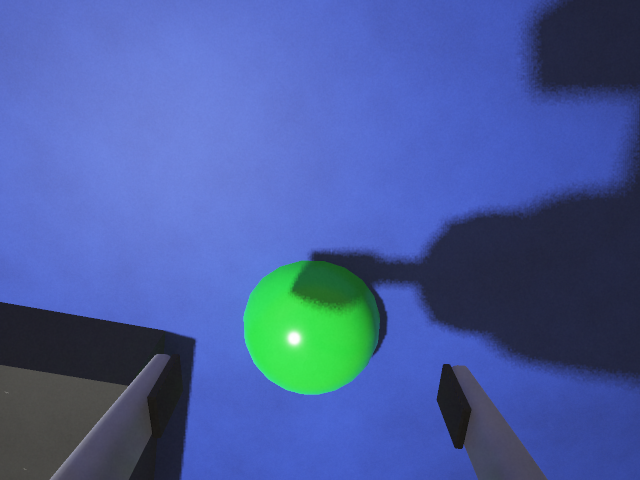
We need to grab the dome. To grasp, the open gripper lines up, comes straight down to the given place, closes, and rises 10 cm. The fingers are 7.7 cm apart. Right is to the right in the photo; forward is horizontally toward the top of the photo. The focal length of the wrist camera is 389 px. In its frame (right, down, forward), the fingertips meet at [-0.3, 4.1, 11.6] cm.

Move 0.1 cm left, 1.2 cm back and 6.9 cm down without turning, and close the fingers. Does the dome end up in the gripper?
No.
